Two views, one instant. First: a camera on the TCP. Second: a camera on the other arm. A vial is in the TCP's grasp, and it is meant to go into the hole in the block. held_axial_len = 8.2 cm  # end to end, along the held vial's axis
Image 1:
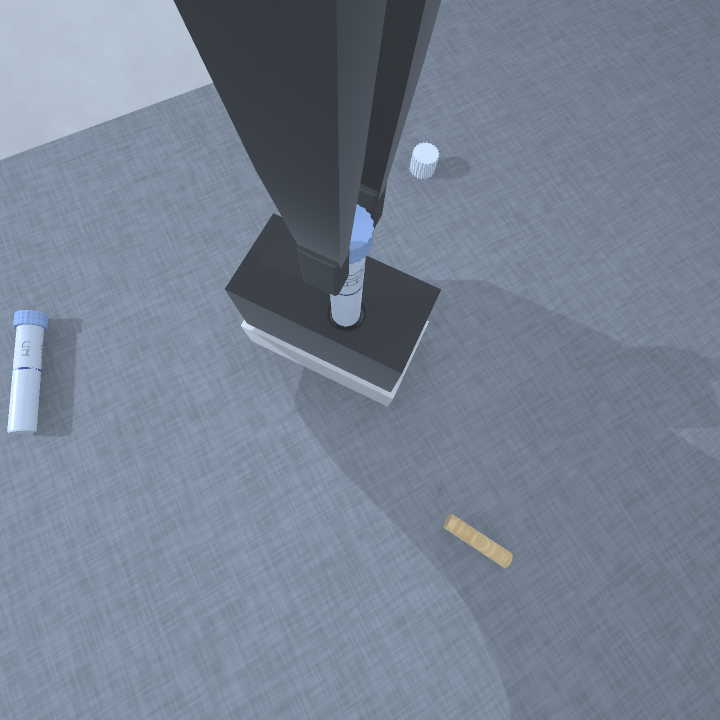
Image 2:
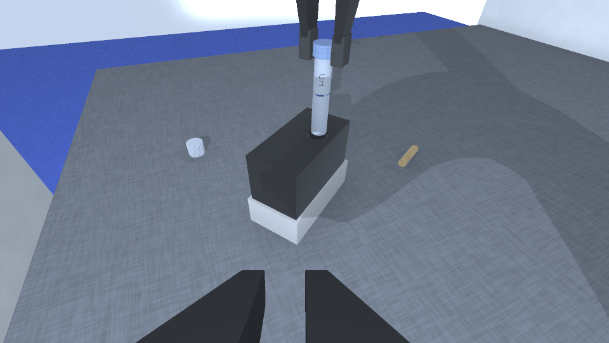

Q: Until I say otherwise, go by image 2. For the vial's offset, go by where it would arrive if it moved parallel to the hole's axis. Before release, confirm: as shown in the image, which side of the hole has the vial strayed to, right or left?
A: Right
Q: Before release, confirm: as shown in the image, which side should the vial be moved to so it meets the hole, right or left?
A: Left
